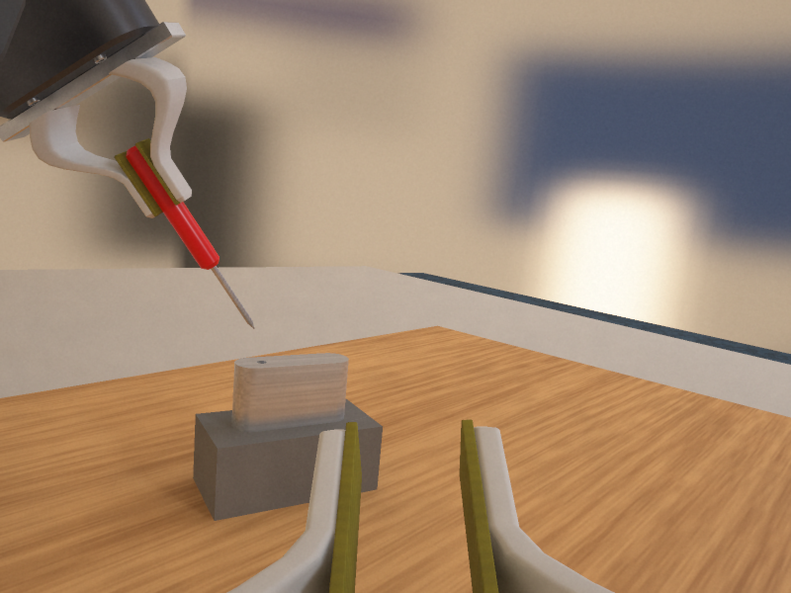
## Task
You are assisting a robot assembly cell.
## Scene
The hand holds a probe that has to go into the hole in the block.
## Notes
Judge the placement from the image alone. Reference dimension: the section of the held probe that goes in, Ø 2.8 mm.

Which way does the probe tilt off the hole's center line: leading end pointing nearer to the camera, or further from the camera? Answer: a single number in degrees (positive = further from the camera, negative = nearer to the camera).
5
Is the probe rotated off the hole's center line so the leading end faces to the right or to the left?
right
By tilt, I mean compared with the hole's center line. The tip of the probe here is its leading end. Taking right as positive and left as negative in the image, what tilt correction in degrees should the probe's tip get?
-34°
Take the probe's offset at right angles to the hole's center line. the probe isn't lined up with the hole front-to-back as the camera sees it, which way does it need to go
forward, toward the camera
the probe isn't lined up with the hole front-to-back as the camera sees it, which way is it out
back, away from the camera
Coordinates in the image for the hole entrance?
(261, 362)
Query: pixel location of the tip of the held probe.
(254, 329)
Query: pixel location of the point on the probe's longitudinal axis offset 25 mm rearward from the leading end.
(225, 285)
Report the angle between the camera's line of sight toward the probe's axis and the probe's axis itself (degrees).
75
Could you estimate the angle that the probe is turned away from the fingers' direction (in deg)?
0
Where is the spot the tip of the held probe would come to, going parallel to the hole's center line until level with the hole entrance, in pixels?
(254, 334)
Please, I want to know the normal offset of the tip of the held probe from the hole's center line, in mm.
46.4
